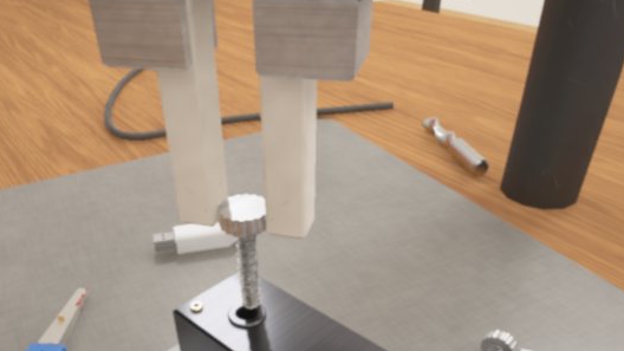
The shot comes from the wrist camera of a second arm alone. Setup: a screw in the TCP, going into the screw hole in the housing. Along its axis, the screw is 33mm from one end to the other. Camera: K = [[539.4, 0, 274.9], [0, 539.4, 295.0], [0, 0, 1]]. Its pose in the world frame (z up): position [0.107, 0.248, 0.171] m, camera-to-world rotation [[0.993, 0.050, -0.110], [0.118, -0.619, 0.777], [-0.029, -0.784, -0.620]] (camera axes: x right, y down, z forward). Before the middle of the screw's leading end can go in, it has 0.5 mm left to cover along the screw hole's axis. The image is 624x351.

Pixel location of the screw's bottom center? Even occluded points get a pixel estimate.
[250, 302]

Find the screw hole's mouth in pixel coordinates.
[246, 312]

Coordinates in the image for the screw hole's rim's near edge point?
[247, 319]

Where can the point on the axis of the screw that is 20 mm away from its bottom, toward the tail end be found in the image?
[246, 248]

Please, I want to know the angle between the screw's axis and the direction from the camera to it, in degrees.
51

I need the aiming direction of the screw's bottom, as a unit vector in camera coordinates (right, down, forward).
[0.03, 0.78, 0.62]

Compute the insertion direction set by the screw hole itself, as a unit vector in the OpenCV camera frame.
[0.03, 0.78, 0.62]

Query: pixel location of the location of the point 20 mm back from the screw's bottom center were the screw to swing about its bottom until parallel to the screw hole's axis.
[246, 248]

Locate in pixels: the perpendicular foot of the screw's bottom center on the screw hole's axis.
[246, 311]

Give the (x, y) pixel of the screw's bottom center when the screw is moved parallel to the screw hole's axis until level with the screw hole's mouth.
[251, 303]

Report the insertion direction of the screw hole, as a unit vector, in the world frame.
[0.00, 0.00, -1.00]

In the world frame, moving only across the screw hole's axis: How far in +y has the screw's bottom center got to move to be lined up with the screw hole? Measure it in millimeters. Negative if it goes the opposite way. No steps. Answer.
-4

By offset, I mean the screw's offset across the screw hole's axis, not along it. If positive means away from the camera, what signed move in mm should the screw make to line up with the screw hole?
-4 mm

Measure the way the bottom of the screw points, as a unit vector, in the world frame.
[0.00, 0.00, -1.00]
